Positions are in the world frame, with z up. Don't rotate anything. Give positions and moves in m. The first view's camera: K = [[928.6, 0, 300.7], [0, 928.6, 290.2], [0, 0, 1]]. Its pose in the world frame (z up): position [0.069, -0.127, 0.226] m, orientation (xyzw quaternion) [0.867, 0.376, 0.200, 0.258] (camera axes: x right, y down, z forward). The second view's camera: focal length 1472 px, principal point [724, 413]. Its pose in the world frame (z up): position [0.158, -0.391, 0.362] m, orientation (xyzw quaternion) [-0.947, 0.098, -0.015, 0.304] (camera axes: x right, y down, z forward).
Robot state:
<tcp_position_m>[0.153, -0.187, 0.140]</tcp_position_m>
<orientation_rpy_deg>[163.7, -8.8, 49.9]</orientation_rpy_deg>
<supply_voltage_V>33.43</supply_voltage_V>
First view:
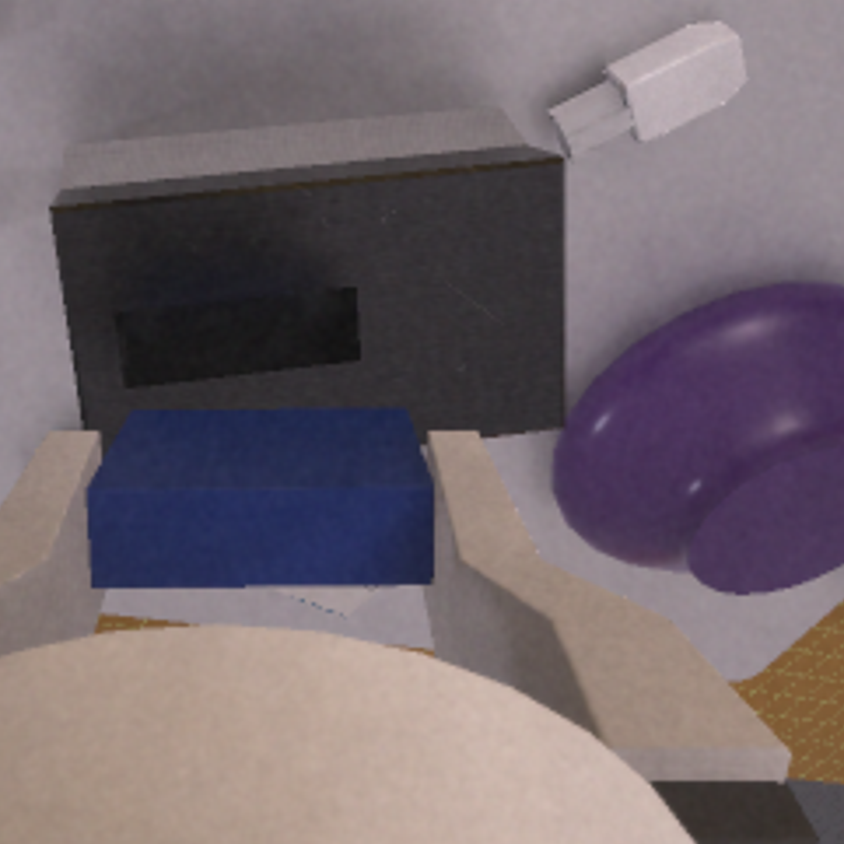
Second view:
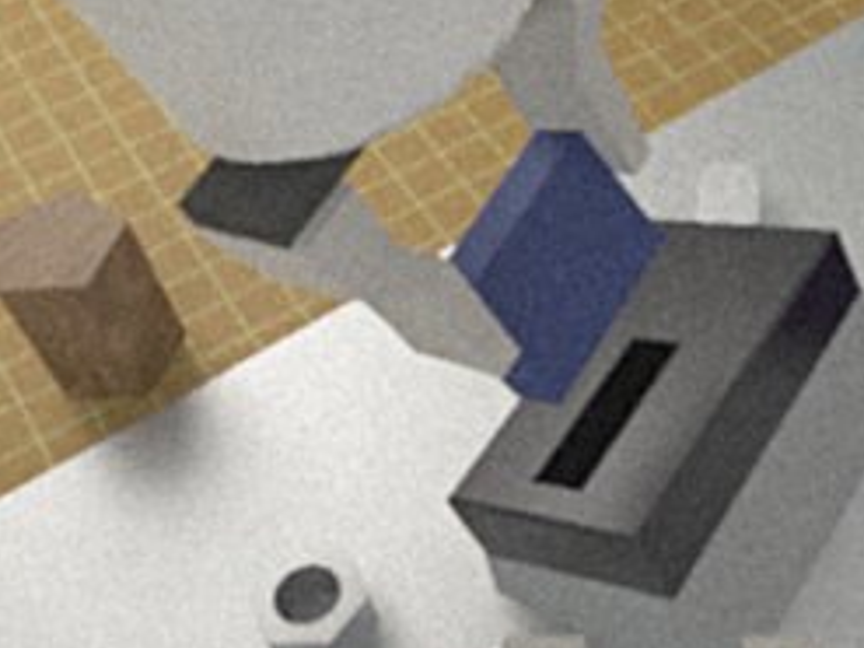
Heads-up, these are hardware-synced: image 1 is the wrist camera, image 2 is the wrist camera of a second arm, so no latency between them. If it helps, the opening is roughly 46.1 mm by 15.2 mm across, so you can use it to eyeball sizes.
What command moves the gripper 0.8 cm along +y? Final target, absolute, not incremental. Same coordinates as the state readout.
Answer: [0.153, -0.179, 0.140]
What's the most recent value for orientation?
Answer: [163.7, -8.8, 49.9]
